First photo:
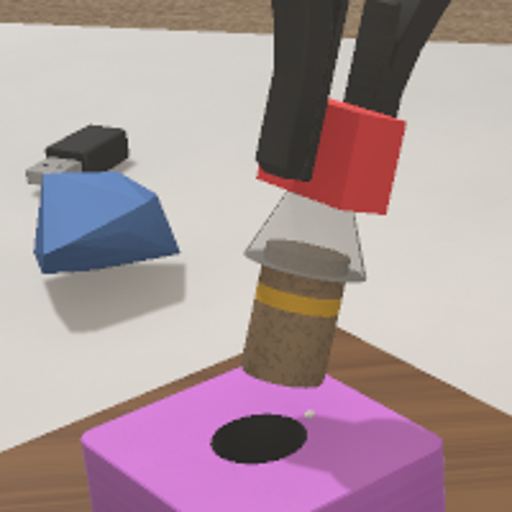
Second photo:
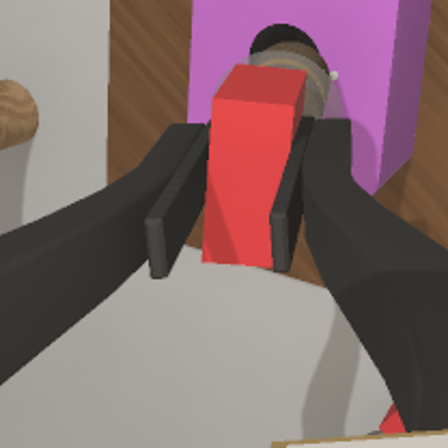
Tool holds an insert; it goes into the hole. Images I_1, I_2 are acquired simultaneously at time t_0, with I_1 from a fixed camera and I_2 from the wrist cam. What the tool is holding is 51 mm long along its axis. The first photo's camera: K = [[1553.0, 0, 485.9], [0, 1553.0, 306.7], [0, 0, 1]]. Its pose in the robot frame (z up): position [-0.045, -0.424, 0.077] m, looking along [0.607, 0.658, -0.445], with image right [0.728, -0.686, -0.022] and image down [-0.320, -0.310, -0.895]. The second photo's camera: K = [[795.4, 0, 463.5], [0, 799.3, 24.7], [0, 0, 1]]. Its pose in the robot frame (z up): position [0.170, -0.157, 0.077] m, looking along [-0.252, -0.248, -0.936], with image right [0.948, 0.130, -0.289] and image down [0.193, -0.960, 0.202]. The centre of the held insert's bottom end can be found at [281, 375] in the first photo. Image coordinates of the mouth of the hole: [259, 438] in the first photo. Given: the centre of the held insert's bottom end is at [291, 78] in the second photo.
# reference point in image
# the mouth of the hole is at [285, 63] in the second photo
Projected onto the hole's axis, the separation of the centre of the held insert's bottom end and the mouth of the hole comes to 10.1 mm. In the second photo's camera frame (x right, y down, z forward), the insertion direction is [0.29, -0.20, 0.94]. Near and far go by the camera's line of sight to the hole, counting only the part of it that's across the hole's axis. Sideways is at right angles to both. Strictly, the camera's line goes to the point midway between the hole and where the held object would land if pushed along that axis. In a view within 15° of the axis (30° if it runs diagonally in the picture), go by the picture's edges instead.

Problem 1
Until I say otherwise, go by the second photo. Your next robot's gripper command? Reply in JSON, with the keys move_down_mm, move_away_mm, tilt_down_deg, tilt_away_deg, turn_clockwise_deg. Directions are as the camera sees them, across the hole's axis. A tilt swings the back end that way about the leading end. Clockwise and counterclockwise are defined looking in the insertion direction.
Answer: {"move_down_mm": -3.3, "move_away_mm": 6.3, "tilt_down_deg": -11, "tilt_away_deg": 19, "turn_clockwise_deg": 0}
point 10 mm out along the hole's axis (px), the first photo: [254, 391]
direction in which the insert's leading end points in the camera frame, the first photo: [-0.23, 0.96, 0.17]
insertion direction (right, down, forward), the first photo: [0.02, 0.90, 0.45]
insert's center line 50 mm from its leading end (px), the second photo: [248, 181]
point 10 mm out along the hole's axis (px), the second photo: [260, 76]
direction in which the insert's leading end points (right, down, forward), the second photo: [-0.09, -0.23, 0.97]
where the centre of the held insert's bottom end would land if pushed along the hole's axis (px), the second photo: [314, 65]
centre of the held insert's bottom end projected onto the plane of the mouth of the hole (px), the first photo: [286, 422]
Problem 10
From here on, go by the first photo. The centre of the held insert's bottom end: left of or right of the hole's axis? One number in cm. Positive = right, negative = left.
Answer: 0.53
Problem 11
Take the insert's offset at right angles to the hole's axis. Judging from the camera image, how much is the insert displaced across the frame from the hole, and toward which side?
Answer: 5.3 mm toward the right
